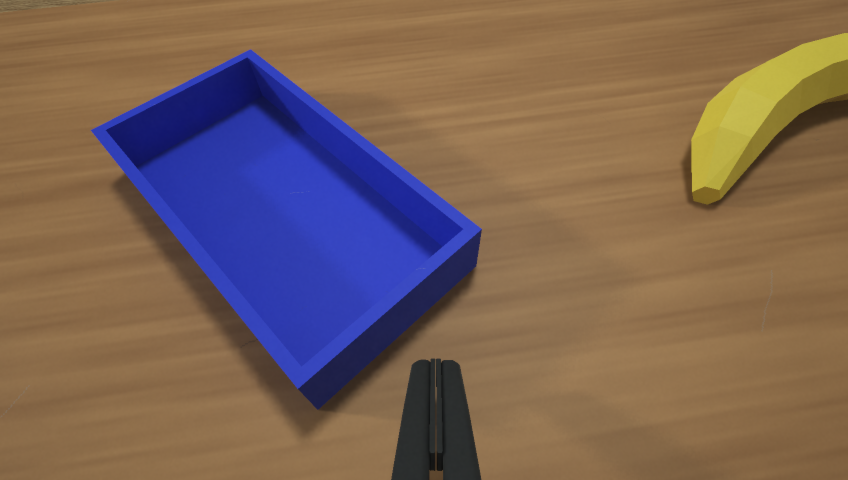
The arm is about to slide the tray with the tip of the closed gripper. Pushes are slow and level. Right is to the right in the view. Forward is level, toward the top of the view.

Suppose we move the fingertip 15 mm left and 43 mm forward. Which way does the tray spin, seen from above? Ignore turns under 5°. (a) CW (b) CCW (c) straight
b
